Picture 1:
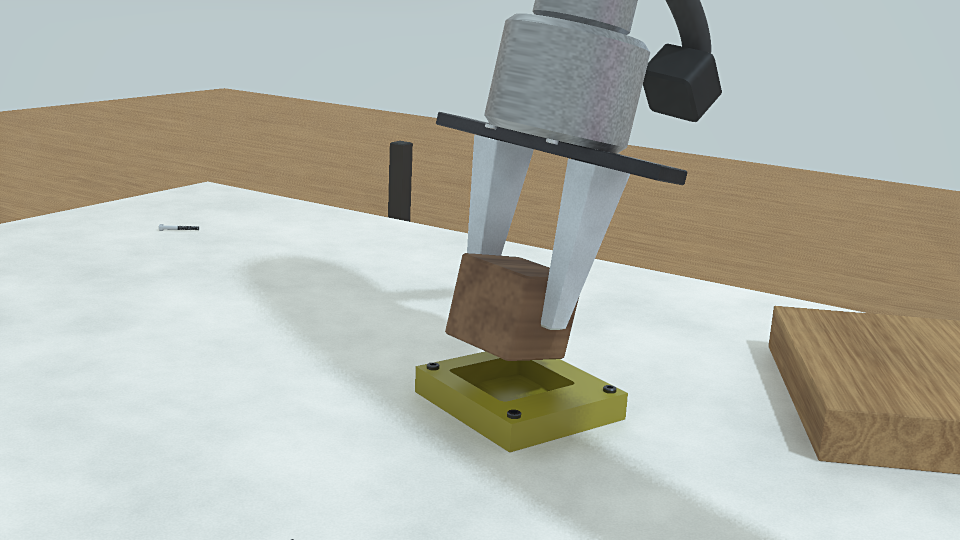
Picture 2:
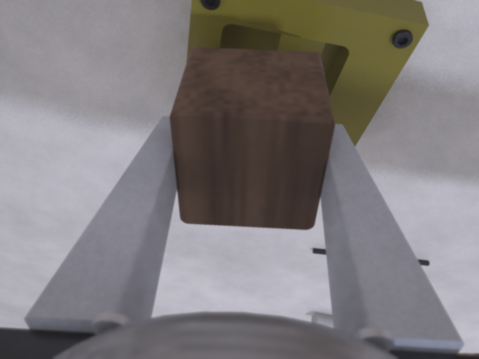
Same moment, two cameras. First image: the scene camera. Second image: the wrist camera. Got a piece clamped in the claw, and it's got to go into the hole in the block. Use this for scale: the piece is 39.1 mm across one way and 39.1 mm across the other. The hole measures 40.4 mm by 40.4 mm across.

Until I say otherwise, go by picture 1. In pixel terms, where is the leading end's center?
(504, 346)
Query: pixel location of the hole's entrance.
(511, 376)
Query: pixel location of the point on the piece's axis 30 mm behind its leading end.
(520, 279)
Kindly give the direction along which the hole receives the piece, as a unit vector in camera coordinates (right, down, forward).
[-0.05, 0.96, 0.28]
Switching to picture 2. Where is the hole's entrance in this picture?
(273, 84)
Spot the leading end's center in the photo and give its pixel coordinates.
(252, 105)
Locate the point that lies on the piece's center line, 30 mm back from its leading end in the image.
(249, 164)
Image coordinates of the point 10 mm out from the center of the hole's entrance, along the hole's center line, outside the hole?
(272, 105)
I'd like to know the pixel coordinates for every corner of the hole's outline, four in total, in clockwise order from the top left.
(223, 22), (352, 48), (312, 134), (208, 115)
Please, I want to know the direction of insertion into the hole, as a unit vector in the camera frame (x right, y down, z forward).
[0.08, -0.80, 0.59]
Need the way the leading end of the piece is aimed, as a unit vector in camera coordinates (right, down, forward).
[0.05, -0.66, 0.75]
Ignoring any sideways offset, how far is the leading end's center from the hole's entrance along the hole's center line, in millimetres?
11.9 mm
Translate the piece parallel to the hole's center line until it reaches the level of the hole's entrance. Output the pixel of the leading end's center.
(255, 81)
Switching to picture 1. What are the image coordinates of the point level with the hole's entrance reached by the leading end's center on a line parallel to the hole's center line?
(502, 371)
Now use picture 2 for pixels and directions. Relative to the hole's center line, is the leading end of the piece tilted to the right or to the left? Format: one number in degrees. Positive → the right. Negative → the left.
-2
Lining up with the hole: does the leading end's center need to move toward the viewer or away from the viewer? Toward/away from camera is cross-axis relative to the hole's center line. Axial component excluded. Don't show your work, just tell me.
away
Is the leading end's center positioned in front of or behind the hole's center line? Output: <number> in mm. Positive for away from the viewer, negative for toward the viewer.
-1.1
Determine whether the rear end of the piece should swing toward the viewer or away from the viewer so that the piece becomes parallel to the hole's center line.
away
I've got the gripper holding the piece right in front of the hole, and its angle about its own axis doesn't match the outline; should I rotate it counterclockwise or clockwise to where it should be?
Rotate it 9° clockwise.
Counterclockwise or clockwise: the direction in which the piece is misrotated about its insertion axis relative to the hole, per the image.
counterclockwise
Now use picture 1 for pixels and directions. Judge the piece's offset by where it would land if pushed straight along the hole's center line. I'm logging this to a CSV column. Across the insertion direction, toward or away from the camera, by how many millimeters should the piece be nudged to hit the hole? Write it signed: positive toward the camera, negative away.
5.1
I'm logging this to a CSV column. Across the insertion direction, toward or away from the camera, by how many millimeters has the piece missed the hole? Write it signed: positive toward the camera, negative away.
-5.1
